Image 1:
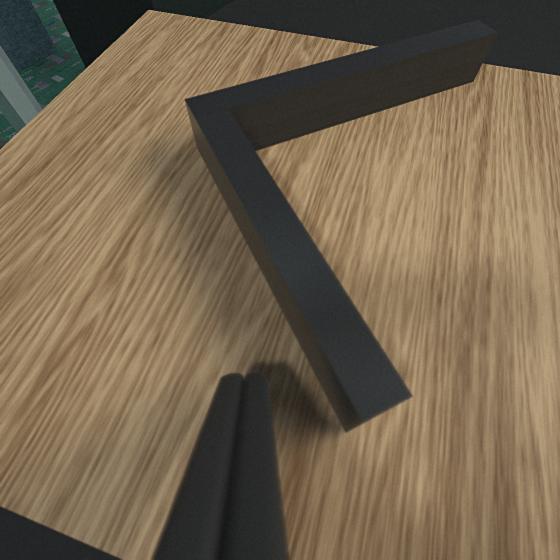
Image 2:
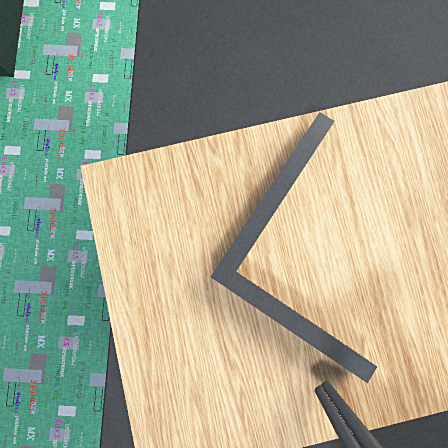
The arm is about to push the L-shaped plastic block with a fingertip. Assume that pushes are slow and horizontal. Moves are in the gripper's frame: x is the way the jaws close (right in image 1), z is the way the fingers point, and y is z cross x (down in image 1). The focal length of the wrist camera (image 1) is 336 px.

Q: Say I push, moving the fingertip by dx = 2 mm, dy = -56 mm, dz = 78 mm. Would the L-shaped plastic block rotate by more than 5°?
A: No.

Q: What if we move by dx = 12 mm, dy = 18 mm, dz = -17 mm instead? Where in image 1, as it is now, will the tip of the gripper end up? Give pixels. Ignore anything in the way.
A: (285, 476)

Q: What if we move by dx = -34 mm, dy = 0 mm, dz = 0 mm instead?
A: (126, 381)
